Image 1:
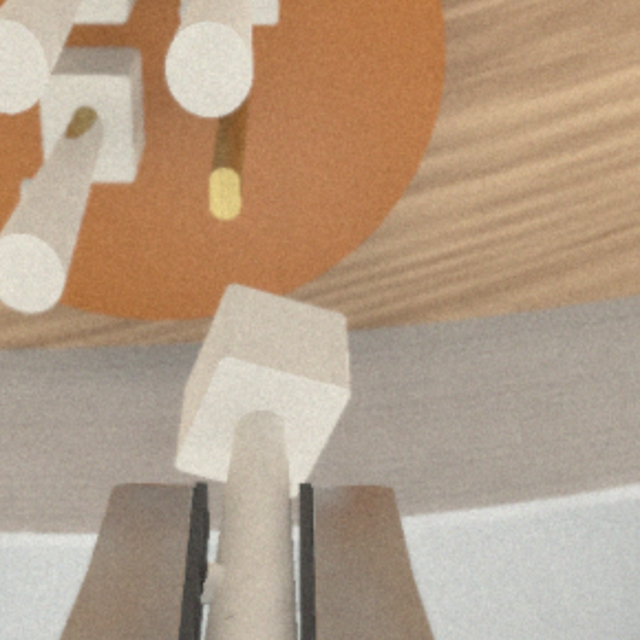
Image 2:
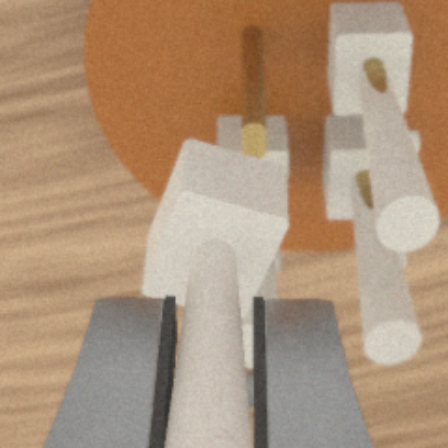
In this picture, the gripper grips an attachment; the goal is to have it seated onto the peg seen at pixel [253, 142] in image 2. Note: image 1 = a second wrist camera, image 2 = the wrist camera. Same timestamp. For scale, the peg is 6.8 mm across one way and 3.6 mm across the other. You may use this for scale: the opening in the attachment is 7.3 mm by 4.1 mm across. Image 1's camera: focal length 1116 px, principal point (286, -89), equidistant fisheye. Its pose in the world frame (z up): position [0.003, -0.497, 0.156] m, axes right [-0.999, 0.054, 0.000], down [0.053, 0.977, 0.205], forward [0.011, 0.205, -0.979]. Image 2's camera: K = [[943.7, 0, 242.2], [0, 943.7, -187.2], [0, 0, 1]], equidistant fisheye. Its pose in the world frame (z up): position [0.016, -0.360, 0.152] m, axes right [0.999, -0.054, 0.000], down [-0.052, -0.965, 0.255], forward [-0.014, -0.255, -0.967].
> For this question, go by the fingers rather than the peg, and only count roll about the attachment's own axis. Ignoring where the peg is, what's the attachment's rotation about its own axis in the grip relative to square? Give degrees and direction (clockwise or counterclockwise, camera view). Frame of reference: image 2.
19° clockwise
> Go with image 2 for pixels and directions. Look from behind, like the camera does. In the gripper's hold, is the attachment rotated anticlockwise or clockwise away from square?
It's rotated clockwise by 19 degrees.
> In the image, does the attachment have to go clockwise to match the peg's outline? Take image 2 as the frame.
No.
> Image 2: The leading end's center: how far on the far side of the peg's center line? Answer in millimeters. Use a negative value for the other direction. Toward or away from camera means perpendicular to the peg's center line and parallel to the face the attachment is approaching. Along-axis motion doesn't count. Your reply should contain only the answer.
-7
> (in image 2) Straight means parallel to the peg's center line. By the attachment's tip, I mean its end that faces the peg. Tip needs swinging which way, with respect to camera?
Toward the camera.
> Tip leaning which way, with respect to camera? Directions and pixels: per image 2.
Away from the camera.
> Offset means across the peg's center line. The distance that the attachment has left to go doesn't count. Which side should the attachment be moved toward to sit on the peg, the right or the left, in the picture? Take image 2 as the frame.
right
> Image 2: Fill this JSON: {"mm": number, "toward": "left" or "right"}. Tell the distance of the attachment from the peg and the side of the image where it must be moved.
{"mm": 5, "toward": "right"}
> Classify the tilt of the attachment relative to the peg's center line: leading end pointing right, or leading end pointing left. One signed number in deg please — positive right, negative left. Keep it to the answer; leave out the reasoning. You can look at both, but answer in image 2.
-1
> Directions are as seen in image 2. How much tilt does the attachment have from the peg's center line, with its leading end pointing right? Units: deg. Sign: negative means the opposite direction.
-1
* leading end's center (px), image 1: (263, 354)
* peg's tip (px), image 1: (224, 194)
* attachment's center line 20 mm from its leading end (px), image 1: (257, 495)
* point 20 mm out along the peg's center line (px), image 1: (214, 281)
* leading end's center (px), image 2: (215, 202)
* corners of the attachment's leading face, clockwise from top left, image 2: (186, 135), (285, 164), (241, 262), (147, 235)
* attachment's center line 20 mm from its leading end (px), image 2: (212, 306)
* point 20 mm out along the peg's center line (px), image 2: (255, 229)
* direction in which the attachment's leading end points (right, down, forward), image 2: [-0.01, -0.18, 0.98]
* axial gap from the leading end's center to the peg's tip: 23 mm
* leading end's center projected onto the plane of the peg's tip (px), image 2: (219, 102)
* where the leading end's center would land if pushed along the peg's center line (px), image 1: (267, 246)
